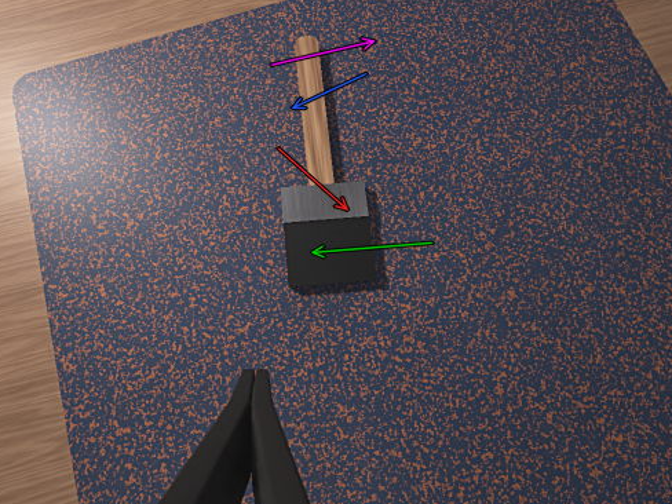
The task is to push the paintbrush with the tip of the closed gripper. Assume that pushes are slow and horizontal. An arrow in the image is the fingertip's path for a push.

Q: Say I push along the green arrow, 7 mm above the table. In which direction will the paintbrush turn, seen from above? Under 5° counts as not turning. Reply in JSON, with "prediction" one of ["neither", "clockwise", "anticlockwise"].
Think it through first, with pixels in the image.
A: The push goes from (432, 242) to (312, 252).
In the image, it goes mostly left.
The center of mass is at (321, 185).
The push's line passes below the center of mass.
Pushing left, below the center of mass, turns it clockwise.
Answer: {"prediction": "clockwise"}
